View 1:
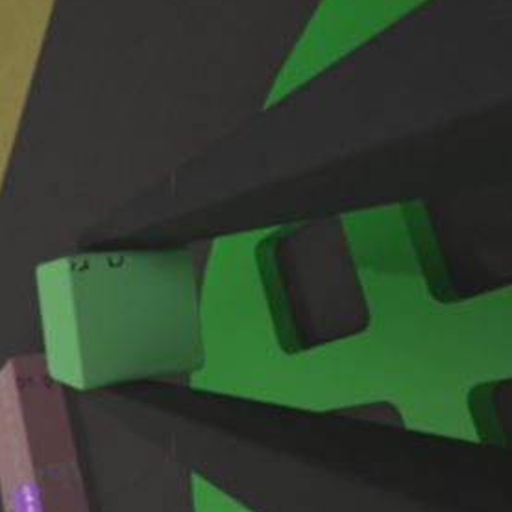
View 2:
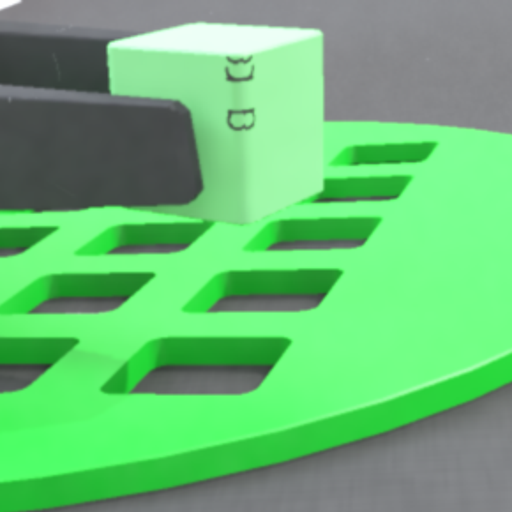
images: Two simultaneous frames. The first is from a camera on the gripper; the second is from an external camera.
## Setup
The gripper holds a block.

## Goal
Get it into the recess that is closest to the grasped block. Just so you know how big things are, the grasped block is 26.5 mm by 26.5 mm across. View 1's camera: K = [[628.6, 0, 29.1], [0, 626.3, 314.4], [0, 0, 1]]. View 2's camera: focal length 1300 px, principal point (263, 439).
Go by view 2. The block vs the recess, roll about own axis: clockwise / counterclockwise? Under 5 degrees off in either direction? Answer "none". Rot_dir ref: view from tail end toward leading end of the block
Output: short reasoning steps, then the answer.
Across its leading end, its midline runs from (161, 190) to (287, 207)
Matched to the recess, that would run from (152, 195) to (295, 202)
So it's rolled about 15° clockwise
=> Clockwise
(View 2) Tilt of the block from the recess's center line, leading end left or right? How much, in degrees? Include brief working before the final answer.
Leading end at (222, 199)
20 mm back along its center line: (218, 79)
If it were straight, that would be at (208, 79)
The difference has a component of 9.3 px right
At about 6.08 px/mm, that's 9.3 / 6.08 = 1.5 mm
Its tail end leans asin(1.5 / 20) = 4° that way, so its leading end points left
=> 4 degrees left
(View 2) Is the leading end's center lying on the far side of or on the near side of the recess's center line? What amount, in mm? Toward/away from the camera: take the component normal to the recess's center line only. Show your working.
View 2: leading end at (222, 199), recess at (198, 364)
View 1: leading end at (171, 307), recess at (305, 281)
Let g be the gap along the axis, d the offset away from view 2's camera, and s the offset to the right in view 2
s ≈ 7.8 mm
In view 2 it looks 27.4 mm out along the axis: 0.94 g + 0.34 d - 0.01 s = 27.4
In view 1 it looks 2.3 mm across the axis (down is positive): 0.83 d + 0.56 s = 2.3
Solving: g = 30.1 mm, d = -2.5 mm
=> 2.5 mm to the near side
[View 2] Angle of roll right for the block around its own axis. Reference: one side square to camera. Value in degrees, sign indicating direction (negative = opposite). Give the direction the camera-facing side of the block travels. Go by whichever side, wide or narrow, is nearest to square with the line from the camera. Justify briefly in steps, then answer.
Across its leading end, its midline runs from (161, 190) to (287, 207)
Square to the camera, that would run from (147, 201) to (297, 196)
So it's rolled about 34° left
=> -34
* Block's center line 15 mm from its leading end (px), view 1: (108, 315)
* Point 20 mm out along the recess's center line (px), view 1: (229, 290)
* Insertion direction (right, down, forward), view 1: [0.95, -0.11, 0.29]
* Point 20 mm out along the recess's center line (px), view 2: (184, 257)
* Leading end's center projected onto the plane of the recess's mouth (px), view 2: (242, 363)
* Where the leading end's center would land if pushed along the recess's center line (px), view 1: (283, 294)
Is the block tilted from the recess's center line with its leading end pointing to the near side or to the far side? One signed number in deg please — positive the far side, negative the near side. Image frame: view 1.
-5
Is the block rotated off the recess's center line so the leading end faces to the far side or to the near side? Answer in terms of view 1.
Near side
